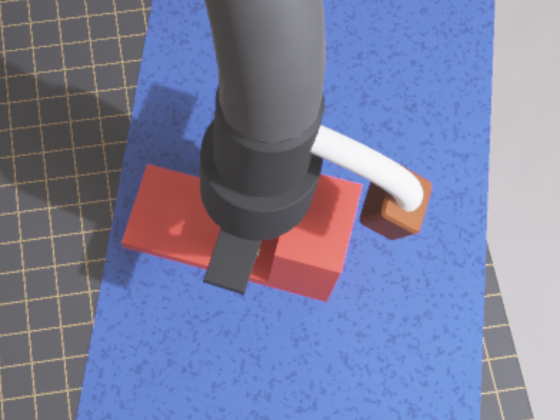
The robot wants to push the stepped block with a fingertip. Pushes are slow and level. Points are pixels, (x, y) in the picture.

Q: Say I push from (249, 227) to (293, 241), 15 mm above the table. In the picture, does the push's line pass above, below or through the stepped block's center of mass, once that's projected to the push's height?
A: Through it

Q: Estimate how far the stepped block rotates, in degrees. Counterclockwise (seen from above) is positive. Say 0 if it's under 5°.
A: 0
